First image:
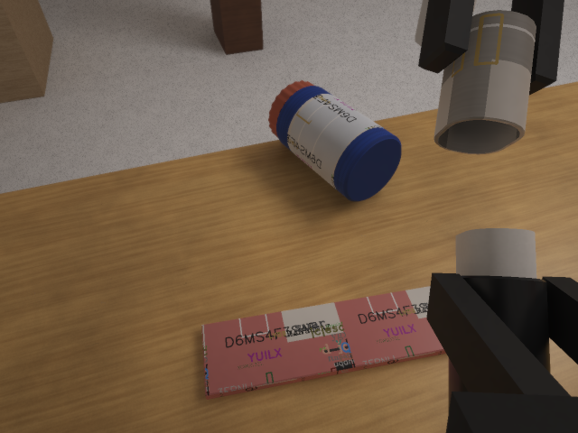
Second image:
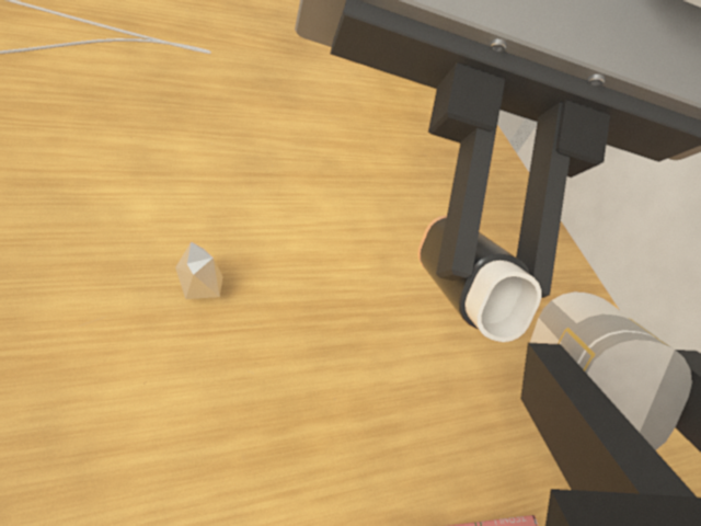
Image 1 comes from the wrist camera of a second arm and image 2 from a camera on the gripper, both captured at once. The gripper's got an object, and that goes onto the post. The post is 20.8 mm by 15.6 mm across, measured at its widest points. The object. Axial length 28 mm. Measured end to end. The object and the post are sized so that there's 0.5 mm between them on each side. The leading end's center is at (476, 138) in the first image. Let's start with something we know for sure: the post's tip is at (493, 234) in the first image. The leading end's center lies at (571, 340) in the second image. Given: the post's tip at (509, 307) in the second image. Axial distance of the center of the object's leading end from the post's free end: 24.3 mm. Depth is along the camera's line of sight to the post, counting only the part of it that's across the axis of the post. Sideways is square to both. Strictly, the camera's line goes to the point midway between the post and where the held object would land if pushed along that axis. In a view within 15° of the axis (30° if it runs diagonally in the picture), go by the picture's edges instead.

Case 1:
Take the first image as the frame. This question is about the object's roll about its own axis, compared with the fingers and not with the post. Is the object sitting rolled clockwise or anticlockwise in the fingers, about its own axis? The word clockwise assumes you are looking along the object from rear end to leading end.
Clockwise
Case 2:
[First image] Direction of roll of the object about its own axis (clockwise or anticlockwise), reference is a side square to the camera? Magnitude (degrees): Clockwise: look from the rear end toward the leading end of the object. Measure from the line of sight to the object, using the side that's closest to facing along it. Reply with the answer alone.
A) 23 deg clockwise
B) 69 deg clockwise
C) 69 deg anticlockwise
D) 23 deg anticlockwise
D
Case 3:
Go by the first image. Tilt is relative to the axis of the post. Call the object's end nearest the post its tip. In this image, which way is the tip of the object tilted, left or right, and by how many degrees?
Left, 7 degrees
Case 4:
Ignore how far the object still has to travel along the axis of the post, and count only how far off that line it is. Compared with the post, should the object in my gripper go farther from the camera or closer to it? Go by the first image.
It should go farther from the camera.
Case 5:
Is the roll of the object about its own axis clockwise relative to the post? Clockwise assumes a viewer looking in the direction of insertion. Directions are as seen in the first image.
No
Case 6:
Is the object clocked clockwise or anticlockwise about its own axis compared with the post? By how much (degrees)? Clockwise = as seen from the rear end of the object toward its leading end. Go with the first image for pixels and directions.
Anticlockwise, 7 deg
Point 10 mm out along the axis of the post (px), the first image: (492, 196)
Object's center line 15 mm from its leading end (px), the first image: (483, 84)
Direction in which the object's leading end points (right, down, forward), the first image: [-0.19, 0.97, -0.16]
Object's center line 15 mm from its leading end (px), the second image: (599, 369)
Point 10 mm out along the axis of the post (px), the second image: (523, 321)
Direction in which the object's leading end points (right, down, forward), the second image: [0.05, -0.24, 0.97]
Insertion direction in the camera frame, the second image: [-0.08, -0.28, 0.96]
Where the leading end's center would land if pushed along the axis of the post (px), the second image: (528, 303)
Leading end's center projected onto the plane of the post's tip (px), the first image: (477, 232)
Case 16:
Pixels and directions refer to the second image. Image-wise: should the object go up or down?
Down
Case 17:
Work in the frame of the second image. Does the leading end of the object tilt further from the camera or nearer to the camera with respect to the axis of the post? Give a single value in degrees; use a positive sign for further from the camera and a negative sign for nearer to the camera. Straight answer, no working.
7
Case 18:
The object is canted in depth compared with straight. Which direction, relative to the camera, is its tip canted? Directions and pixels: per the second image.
Away from the camera
